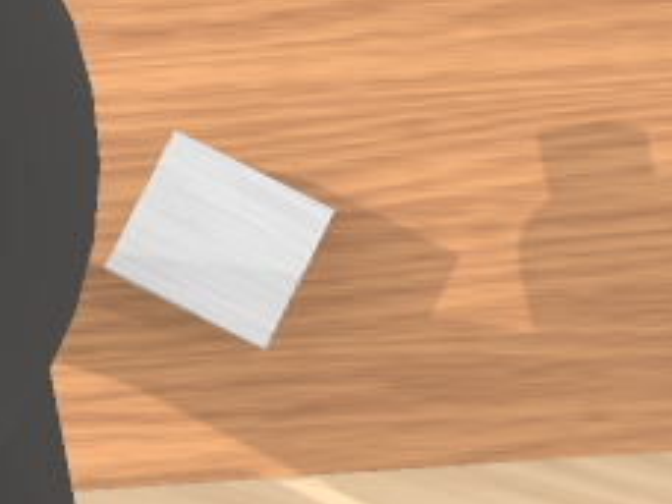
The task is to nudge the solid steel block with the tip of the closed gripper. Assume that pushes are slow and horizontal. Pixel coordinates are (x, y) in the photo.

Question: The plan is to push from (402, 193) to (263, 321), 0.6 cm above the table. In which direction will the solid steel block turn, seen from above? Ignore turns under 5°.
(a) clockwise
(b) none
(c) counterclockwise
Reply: a
